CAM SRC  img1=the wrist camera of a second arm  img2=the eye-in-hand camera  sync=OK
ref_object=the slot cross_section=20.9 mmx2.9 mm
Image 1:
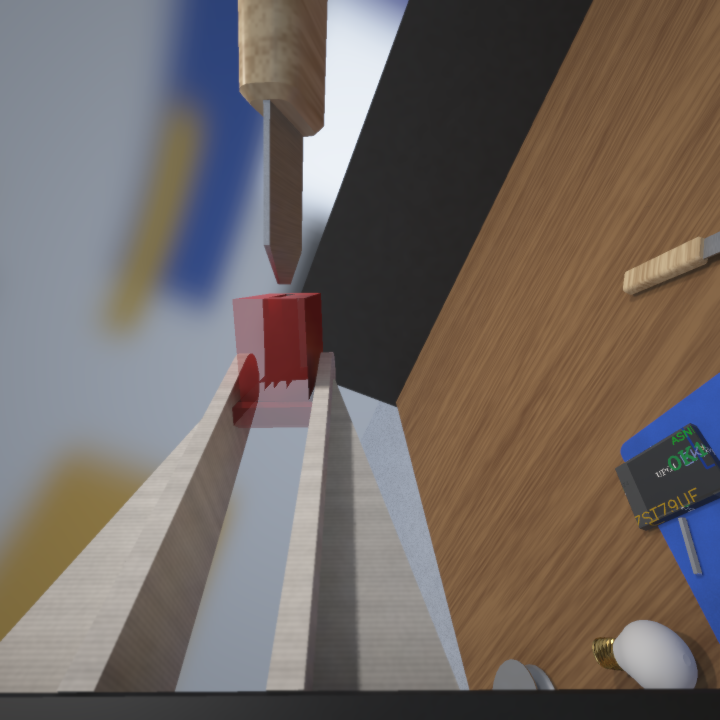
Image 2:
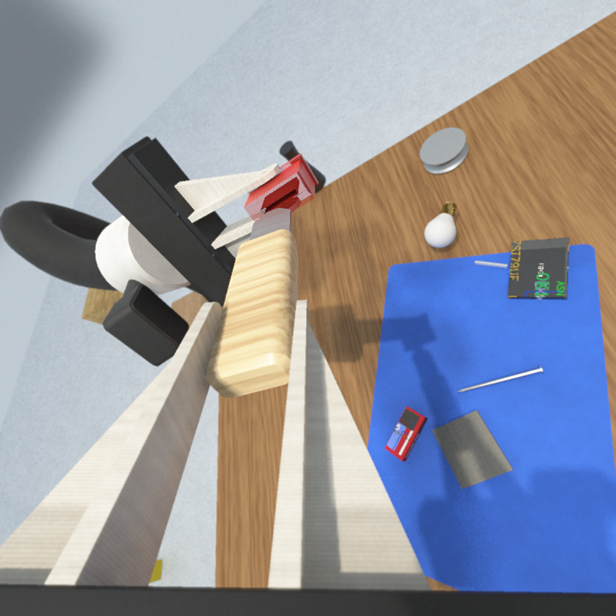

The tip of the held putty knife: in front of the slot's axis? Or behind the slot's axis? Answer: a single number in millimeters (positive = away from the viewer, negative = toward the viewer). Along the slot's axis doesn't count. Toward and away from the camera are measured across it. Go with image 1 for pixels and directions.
-4.1

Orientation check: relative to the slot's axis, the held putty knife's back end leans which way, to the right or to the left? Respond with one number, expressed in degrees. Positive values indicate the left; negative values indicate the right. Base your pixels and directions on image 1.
-4

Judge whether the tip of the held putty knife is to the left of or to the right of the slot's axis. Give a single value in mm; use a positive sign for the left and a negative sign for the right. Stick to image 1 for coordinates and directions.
-0.2

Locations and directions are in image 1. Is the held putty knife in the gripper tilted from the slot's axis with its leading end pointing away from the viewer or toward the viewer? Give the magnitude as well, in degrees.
1° away

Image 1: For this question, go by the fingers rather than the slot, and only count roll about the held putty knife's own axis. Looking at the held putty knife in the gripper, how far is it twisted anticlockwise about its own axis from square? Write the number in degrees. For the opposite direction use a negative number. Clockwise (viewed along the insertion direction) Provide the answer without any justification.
18

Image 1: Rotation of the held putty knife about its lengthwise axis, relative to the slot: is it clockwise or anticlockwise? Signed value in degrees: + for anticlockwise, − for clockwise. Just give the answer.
-11

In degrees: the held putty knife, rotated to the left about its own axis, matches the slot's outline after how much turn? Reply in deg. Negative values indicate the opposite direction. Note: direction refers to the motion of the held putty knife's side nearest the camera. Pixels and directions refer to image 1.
-11
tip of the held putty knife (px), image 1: (284, 284)
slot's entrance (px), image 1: (284, 295)
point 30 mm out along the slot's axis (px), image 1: (276, 164)
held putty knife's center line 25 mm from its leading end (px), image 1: (285, 169)
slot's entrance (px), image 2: (278, 202)
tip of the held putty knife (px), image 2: (273, 210)
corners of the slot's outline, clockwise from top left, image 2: (260, 211), (294, 188), (298, 194), (263, 215)
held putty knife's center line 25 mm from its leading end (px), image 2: (269, 234)
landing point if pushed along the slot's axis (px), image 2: (273, 208)
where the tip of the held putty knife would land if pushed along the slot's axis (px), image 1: (285, 296)
